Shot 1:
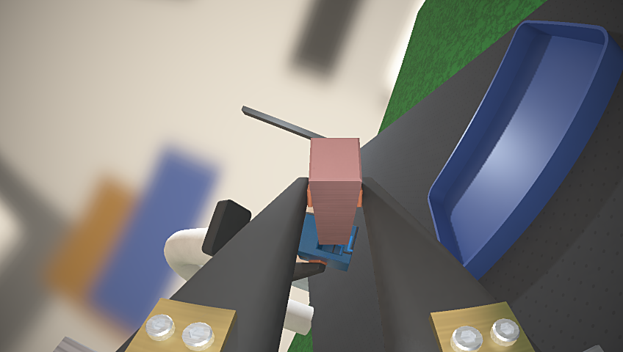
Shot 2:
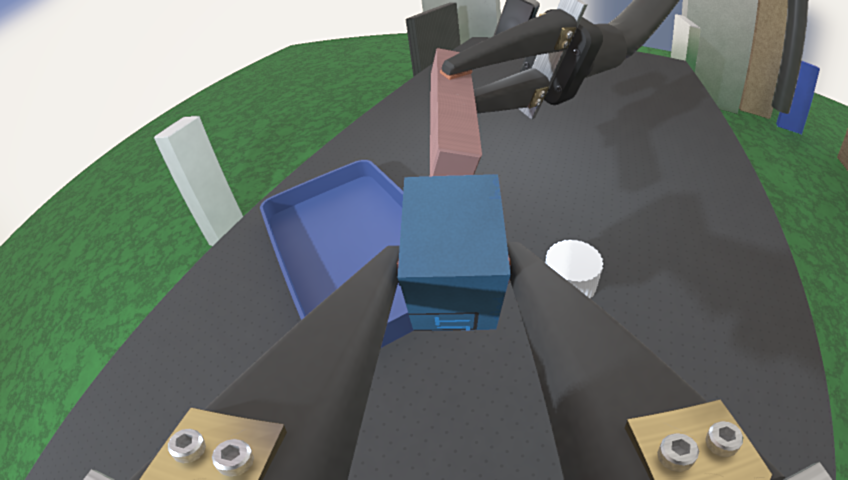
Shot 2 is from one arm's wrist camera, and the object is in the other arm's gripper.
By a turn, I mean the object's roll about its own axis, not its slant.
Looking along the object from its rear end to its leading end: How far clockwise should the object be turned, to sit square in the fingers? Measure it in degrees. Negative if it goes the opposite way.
0
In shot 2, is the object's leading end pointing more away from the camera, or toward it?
toward
